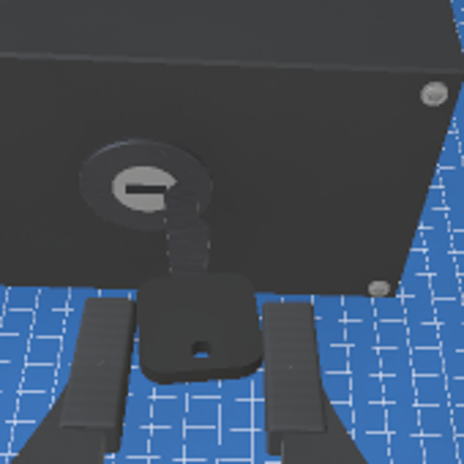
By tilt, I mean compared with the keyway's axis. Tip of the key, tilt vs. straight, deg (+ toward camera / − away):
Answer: -6°
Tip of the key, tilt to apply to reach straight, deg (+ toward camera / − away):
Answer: 6°
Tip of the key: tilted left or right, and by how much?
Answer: Left by 6°
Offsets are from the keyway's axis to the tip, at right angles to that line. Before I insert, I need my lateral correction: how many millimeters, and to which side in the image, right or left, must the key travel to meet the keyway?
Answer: 8.2 mm, left
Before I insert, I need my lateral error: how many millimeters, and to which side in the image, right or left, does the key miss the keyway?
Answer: 8.2 mm, right
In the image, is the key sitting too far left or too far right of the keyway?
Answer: Right
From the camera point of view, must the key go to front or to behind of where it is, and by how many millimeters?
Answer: To behind, 4.3 mm
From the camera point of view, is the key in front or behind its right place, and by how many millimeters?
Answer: In front, 4.3 mm
